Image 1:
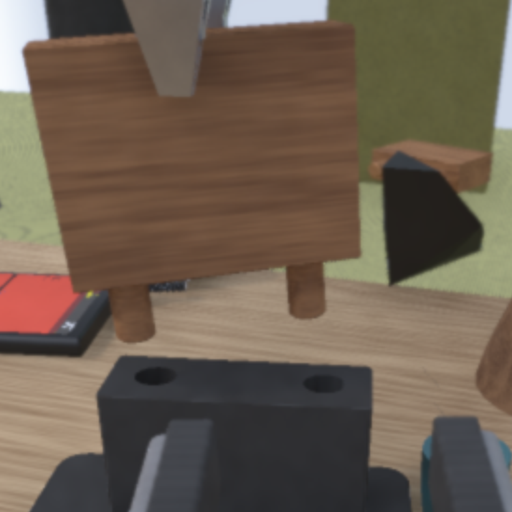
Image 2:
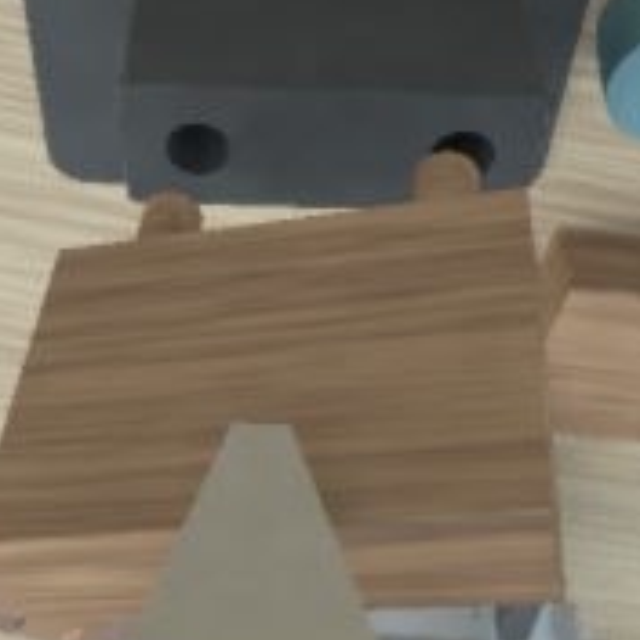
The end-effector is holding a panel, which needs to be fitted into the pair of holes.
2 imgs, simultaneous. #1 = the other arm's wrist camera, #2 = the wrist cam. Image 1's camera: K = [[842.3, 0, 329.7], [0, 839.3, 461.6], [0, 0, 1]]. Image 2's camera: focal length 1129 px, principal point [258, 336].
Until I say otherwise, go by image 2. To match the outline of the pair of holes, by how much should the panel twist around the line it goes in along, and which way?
Clockwise, 16.6°.
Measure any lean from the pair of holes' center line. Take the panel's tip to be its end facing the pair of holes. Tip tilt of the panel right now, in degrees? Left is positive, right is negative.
-4.6°
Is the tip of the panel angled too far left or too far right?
Too far right
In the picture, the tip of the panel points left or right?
right
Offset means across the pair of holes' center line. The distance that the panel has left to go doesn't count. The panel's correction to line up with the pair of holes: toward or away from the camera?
Away
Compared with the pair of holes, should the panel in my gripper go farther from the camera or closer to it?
It should go farther from the camera.
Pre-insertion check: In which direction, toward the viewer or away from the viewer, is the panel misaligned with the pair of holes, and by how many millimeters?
Toward the viewer, 3.2 mm
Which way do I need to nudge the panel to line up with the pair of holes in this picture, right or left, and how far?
Right, 3.6 mm
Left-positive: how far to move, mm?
-3.6 mm
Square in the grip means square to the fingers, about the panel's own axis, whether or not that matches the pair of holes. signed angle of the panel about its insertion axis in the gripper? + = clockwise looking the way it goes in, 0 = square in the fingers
-16.6°
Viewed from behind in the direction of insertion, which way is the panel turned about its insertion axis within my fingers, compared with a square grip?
Anticlockwise
